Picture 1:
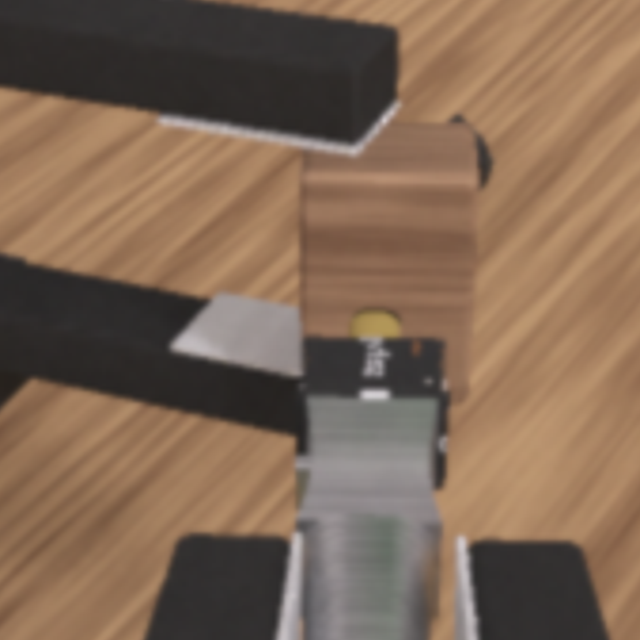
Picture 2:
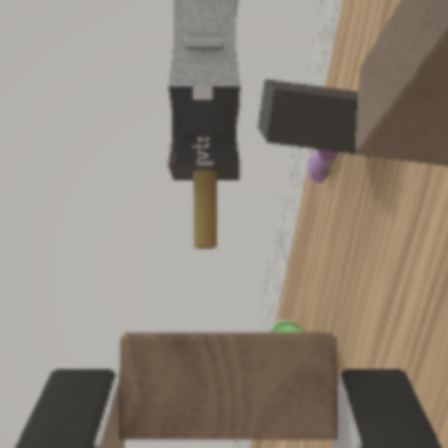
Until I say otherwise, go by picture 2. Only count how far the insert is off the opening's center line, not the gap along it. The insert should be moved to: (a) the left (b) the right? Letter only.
b
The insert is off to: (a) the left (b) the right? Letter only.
a
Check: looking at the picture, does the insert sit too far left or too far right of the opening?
Too far left
